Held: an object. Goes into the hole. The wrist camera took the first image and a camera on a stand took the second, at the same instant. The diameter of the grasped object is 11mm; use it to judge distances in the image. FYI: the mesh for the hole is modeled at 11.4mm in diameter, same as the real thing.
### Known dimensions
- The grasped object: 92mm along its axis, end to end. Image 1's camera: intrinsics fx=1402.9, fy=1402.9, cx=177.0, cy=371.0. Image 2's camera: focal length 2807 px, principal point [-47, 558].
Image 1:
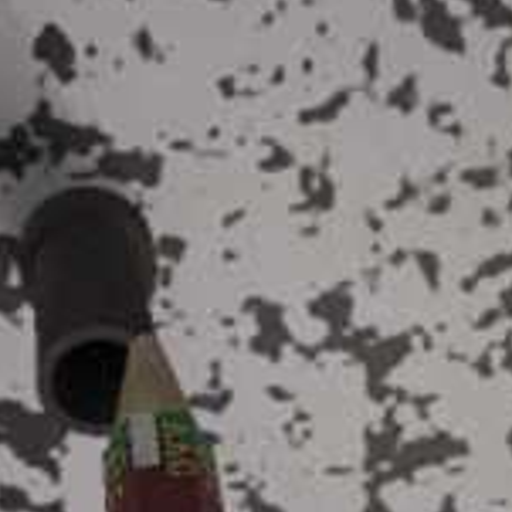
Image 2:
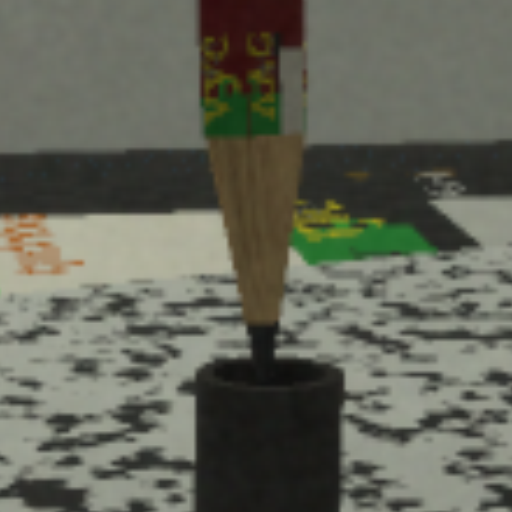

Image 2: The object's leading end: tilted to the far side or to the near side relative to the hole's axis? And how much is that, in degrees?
near side, 7°
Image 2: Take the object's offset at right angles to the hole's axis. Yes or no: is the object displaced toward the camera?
Yes
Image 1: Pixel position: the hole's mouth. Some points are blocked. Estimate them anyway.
[99, 382]
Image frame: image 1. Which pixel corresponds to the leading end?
[142, 315]
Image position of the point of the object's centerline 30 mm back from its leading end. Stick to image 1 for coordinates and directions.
[163, 495]
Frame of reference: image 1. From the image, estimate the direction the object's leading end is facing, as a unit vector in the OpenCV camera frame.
[-0.09, -0.59, 0.80]
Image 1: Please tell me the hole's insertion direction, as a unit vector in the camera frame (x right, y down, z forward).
[-0.10, -0.48, 0.87]
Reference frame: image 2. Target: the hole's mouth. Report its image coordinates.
[269, 372]
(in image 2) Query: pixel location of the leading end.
[264, 383]
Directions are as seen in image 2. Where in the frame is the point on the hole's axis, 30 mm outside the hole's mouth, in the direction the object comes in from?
[274, 67]
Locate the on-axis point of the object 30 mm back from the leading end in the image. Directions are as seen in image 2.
[253, 64]
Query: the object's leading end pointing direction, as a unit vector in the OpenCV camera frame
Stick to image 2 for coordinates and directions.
[0.05, 0.98, 0.17]
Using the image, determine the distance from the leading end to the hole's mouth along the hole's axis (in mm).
1 mm
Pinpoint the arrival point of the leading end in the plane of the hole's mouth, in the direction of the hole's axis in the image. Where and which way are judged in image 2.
[264, 397]
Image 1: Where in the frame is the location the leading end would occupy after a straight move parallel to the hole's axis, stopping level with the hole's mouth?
[141, 310]
